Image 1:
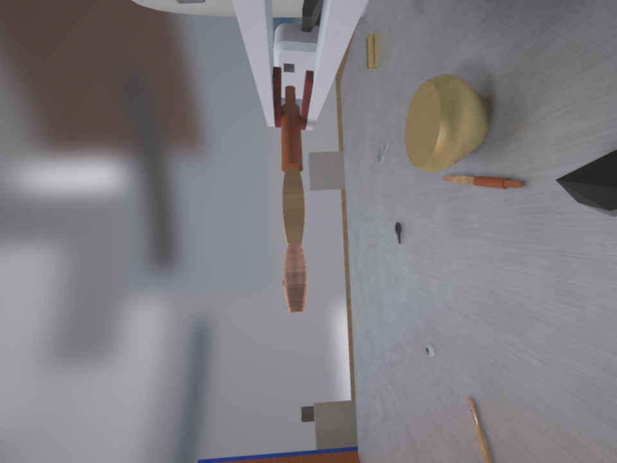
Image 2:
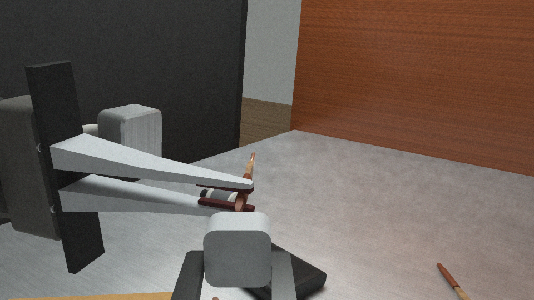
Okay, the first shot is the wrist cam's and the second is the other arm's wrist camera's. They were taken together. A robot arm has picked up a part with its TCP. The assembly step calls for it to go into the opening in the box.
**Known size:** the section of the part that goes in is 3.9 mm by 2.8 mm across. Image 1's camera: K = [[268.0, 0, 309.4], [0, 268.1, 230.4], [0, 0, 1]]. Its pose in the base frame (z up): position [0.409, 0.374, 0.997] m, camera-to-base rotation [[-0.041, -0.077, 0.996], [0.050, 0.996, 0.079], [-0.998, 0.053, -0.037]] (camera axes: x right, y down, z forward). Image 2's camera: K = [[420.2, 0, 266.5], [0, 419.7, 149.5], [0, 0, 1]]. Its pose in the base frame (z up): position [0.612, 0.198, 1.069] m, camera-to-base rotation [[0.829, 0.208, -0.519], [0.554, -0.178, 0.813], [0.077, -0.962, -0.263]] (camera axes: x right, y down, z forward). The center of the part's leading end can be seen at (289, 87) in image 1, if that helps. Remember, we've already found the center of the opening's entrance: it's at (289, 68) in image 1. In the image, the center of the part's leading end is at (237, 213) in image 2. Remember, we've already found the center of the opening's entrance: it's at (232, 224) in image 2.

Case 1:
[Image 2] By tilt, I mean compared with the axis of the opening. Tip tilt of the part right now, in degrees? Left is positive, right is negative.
+3.2°
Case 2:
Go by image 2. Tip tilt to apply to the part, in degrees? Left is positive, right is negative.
-3.2°
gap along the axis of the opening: 10.8 mm
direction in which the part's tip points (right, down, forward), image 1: [-0.05, -0.89, 0.44]
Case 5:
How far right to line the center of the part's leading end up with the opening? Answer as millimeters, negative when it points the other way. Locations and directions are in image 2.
-1.2
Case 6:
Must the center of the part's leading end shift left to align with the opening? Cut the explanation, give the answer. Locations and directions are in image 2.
yes
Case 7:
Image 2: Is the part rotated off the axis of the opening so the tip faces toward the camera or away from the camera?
toward
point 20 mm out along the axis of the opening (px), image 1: (288, 98)
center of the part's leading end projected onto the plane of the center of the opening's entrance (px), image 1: (290, 71)
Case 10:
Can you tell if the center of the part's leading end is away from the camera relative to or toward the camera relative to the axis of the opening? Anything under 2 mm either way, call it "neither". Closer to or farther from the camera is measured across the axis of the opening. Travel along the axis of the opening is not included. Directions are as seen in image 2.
neither
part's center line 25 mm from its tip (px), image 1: (291, 133)
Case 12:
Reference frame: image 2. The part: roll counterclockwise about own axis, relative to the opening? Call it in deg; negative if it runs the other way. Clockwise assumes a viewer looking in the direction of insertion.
0.8
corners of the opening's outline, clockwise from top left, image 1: (283, 63), (294, 64), (294, 72), (283, 71)
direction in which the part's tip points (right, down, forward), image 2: [-0.05, 0.27, -0.96]
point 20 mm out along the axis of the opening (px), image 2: (236, 202)
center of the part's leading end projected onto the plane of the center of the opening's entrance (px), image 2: (235, 226)
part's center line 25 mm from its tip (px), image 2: (243, 191)
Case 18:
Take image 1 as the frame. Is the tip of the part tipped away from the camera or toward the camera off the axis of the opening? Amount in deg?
2.9 deg toward
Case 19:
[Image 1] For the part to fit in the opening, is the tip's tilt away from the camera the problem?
No
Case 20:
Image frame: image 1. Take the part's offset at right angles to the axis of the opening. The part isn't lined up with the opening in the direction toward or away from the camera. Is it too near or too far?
Too far
